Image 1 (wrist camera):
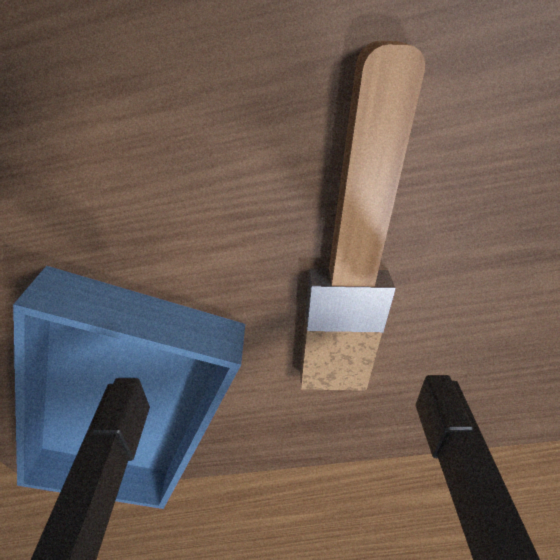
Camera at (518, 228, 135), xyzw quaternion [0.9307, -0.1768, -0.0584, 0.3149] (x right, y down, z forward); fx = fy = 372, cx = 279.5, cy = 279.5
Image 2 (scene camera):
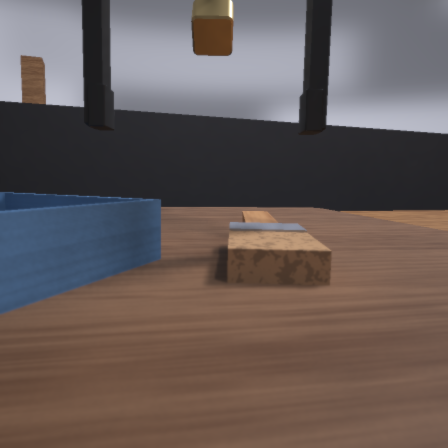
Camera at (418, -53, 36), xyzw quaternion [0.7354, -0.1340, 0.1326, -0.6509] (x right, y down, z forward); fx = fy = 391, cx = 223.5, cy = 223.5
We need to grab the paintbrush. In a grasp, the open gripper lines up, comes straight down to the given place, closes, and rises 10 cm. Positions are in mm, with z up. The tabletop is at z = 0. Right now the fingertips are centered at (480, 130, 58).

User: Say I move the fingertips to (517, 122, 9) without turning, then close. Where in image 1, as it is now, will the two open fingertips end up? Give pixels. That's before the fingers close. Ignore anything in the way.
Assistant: (258, 286) and (472, 284)

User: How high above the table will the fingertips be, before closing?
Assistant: 9 mm

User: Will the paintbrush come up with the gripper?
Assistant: Yes

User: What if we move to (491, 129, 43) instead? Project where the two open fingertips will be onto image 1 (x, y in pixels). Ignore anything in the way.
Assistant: (182, 351) and (435, 349)

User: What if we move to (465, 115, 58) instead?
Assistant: (131, 425) and (382, 423)

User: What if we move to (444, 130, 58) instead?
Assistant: (59, 415) and (316, 413)
